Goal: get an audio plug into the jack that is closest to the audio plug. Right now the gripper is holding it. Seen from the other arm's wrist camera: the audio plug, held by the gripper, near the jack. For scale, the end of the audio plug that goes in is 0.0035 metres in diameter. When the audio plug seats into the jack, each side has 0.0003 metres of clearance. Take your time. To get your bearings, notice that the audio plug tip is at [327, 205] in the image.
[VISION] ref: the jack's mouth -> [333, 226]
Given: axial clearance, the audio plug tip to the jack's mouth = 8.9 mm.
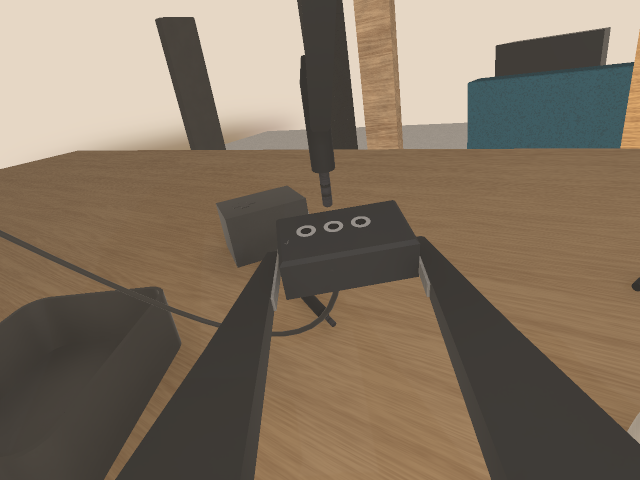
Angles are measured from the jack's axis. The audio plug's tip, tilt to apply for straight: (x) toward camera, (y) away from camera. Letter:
y
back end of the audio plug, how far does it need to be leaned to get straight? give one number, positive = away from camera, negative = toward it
-3°
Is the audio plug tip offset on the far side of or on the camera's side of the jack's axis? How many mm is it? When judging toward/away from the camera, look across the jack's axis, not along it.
far side, 0.1 mm
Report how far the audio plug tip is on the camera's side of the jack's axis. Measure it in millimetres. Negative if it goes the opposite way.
-0.1
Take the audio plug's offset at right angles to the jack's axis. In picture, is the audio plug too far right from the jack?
No
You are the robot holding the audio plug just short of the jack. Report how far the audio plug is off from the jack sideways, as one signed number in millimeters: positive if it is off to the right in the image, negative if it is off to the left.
-1.1 mm
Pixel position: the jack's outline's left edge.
[327, 227]
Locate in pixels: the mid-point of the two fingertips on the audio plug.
[319, 122]
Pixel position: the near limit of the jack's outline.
[333, 229]
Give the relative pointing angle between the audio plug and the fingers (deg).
6 degrees
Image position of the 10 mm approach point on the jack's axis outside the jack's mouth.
[330, 202]
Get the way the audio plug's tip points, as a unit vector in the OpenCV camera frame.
[0.12, 0.83, 0.55]
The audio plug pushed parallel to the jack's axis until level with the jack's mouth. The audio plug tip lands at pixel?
[330, 226]
